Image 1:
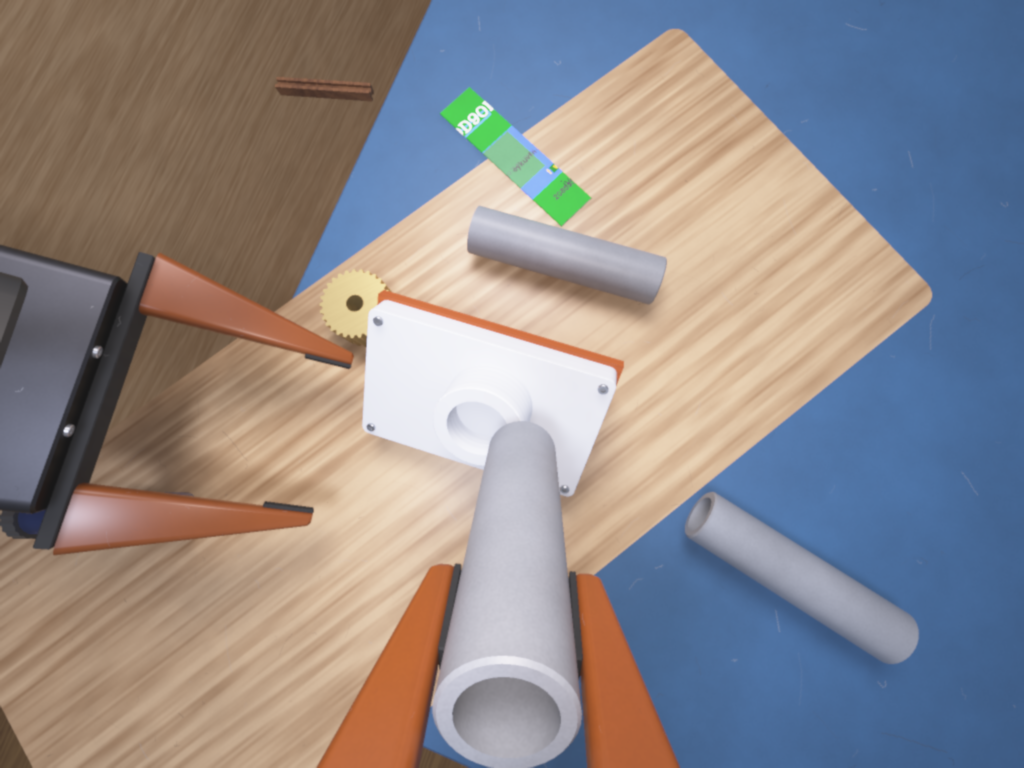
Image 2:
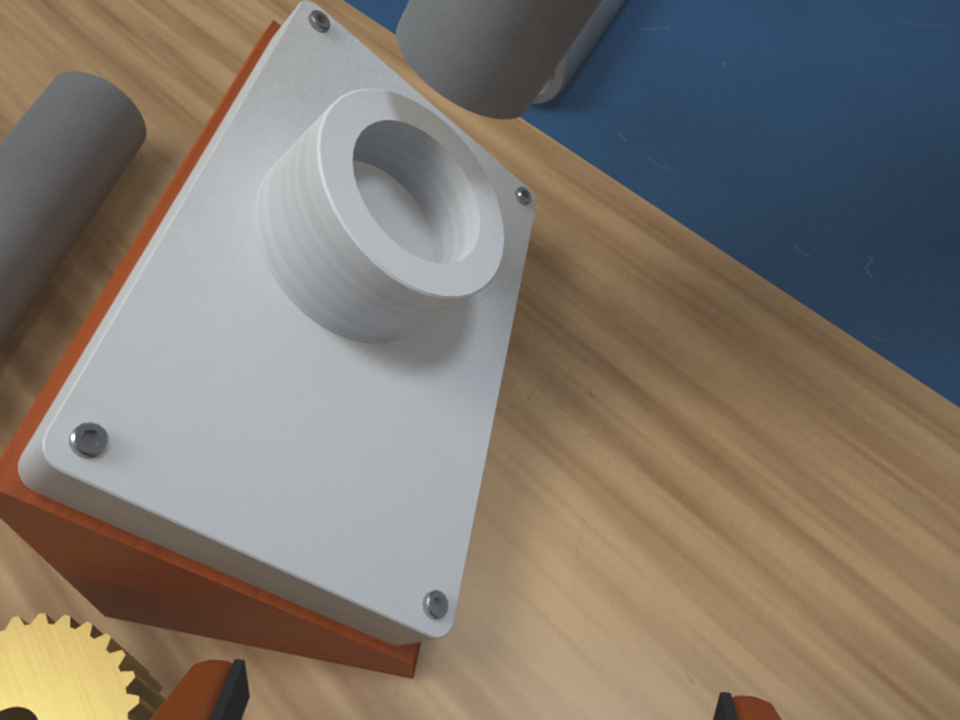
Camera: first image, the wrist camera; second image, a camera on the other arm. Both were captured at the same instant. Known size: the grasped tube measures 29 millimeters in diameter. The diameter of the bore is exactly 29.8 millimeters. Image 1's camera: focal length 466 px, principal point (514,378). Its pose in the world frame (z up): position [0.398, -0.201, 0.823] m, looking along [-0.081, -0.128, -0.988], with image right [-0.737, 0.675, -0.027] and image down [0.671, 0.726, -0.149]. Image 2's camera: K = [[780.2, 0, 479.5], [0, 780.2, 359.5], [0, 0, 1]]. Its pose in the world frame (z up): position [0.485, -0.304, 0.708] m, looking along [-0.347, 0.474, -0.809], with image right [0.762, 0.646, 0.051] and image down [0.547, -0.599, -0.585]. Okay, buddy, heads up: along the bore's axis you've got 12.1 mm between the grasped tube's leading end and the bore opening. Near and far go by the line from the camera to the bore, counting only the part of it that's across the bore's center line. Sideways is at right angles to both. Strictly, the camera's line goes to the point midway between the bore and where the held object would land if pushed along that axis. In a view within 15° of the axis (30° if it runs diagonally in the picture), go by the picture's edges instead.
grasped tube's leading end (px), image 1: (521,452)
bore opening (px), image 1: (477,428)
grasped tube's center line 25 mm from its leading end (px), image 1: (520,481)
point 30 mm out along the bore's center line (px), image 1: (456,471)
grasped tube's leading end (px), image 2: (466,64)
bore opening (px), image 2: (420,191)
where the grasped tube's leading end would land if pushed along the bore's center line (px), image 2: (426,100)
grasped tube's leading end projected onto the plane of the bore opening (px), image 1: (527,435)
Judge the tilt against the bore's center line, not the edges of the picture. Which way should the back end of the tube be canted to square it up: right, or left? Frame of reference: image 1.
It should be canted left.
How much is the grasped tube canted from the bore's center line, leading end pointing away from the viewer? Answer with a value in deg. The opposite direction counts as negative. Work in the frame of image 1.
15
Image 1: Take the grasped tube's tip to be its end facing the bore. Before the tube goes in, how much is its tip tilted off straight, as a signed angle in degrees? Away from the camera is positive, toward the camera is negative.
+15°
